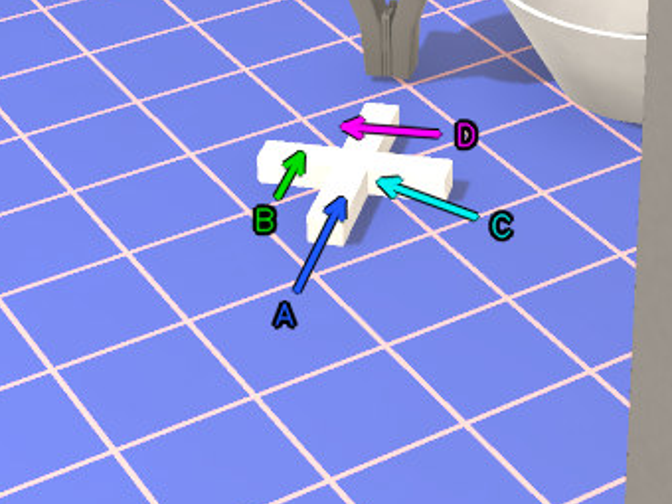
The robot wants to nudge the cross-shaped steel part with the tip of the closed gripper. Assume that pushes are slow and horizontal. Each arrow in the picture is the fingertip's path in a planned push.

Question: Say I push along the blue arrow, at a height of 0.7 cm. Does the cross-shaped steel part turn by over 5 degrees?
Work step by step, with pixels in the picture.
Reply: The push goes from (297, 290) to (341, 200).
In the picture, it goes mostly up.
The center of mass is at (355, 171).
The push's line passes through the center of mass.
Pushing up, through the center of mass, slides it with almost no turn.
Answer: No
